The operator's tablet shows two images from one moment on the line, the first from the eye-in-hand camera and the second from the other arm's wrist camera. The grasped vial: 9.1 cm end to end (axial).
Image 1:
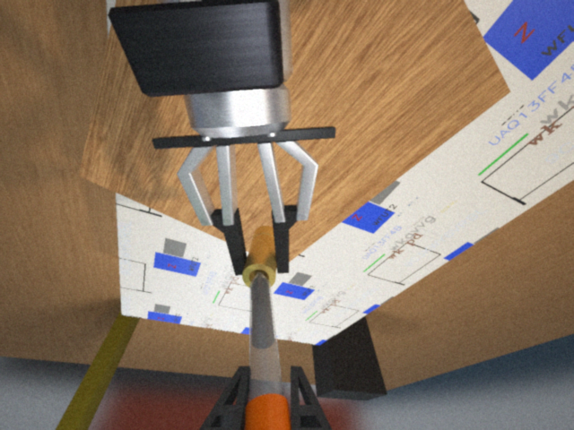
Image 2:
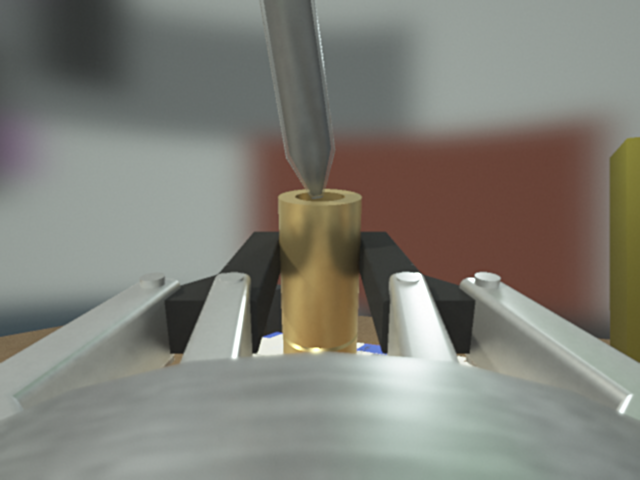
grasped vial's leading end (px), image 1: (259, 274)
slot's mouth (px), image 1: (259, 277)
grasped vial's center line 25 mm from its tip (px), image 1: (261, 301)
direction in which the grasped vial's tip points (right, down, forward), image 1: [-0.15, -0.40, 0.90]
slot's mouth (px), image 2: (320, 196)
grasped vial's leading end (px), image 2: (317, 197)
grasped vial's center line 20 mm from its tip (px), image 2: (305, 121)
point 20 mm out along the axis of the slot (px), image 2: (320, 122)
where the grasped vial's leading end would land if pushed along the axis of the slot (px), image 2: (317, 198)
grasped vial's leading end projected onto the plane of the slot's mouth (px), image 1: (259, 273)
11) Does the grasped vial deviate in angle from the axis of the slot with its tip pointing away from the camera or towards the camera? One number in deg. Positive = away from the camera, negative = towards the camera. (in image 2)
0
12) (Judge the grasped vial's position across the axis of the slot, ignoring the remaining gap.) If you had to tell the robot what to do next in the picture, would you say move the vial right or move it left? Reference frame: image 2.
I'd say move it right.
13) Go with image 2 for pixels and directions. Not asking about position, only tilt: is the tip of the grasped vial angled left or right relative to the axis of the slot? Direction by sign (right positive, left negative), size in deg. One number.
8
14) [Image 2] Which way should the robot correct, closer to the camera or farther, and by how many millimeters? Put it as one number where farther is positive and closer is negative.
+3.4 mm
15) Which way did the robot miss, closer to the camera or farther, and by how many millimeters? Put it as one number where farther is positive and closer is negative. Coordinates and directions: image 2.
-3.4 mm
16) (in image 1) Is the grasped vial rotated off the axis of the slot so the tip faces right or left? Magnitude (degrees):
8 degrees left
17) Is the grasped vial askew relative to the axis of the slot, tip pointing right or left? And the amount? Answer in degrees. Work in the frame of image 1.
8 degrees left
